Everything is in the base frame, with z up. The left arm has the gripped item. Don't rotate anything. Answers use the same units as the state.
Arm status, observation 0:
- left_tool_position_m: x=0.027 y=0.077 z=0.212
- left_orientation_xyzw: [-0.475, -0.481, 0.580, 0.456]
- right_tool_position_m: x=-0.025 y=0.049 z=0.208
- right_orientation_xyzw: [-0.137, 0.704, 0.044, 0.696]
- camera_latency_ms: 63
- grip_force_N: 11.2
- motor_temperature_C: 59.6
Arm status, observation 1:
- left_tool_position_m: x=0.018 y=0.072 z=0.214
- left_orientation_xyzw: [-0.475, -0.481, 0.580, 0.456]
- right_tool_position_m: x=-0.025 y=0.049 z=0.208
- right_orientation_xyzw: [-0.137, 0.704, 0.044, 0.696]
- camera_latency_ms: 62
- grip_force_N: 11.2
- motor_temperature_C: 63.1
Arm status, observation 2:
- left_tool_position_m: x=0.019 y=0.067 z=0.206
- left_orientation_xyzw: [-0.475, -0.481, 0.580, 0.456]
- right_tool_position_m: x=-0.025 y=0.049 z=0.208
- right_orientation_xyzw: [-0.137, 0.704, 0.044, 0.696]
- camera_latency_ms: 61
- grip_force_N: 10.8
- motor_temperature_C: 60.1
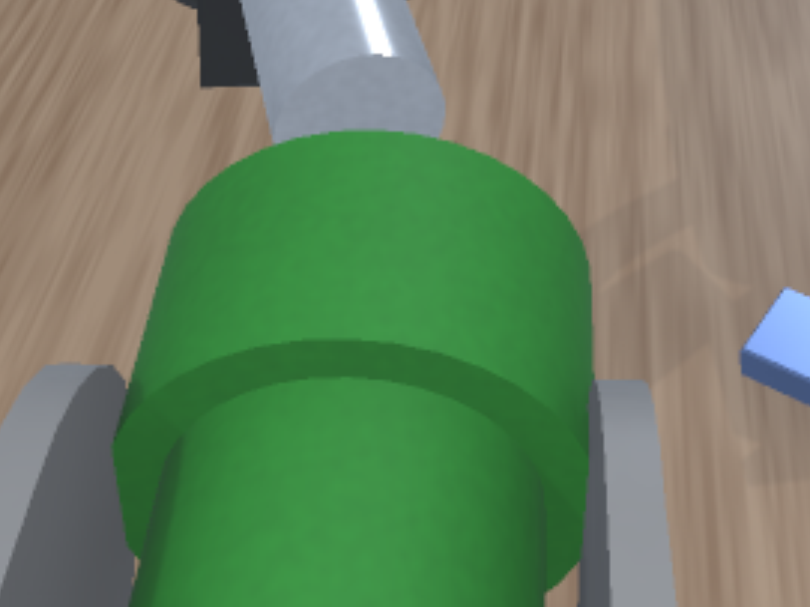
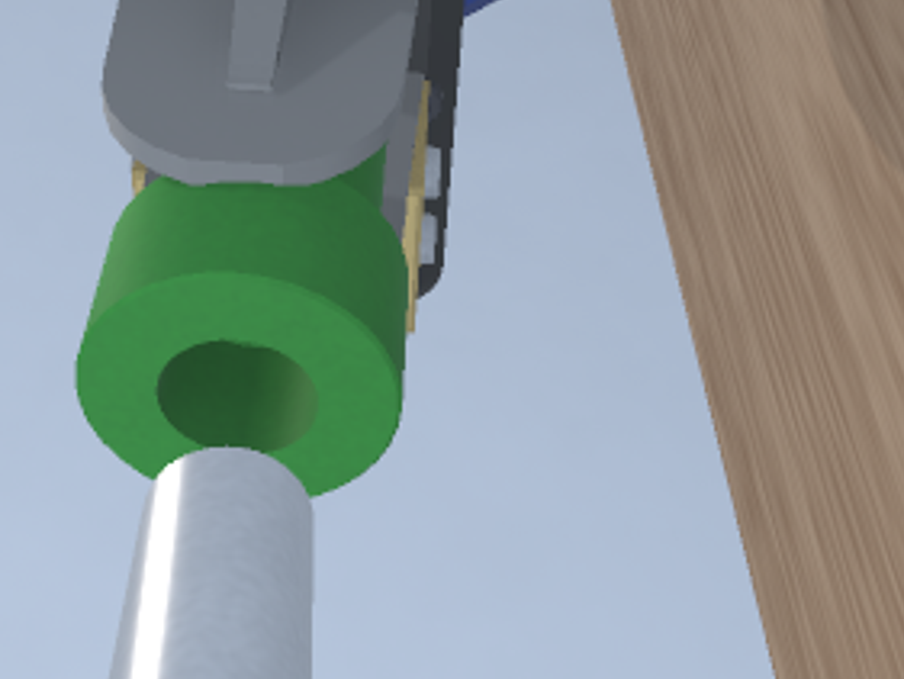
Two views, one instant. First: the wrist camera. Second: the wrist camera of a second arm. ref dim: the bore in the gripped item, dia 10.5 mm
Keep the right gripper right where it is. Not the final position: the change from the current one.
x=0.000 y=0.000 z=0.000
